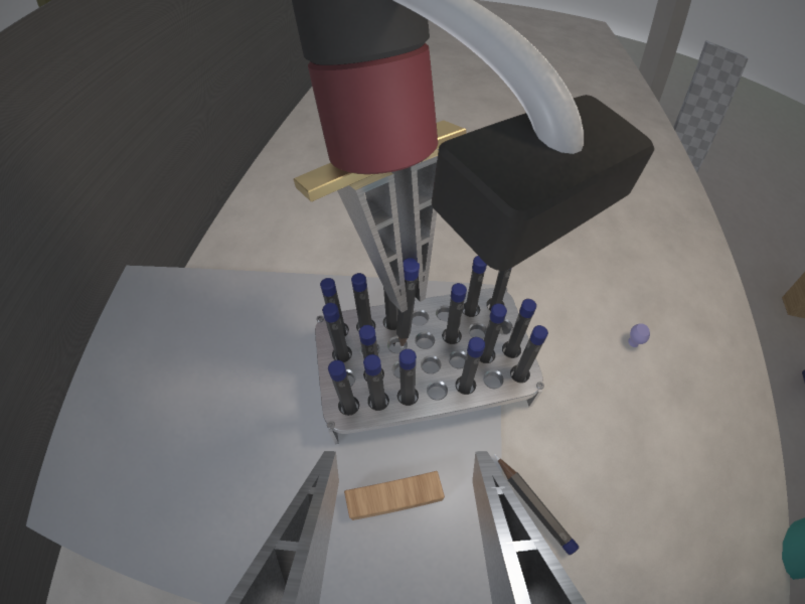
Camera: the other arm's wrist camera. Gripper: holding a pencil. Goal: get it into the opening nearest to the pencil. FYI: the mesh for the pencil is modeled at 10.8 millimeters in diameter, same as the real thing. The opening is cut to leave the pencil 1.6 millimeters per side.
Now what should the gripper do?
Tilt the pencil's rear end 4° left, pivoting on its leading end. Move the pencil 3.4 mm left and 5.2 mm farther from the camera. Then push it straight in.
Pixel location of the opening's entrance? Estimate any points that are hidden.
[397, 344]
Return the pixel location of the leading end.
[401, 348]
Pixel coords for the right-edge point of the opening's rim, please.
[406, 344]
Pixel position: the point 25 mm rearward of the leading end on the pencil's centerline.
[403, 331]
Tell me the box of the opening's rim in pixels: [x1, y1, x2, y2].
[388, 337, 406, 352]
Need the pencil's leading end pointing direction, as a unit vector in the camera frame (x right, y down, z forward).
[-0.06, 0.57, 0.82]
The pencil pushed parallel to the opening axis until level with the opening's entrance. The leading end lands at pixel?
[402, 350]
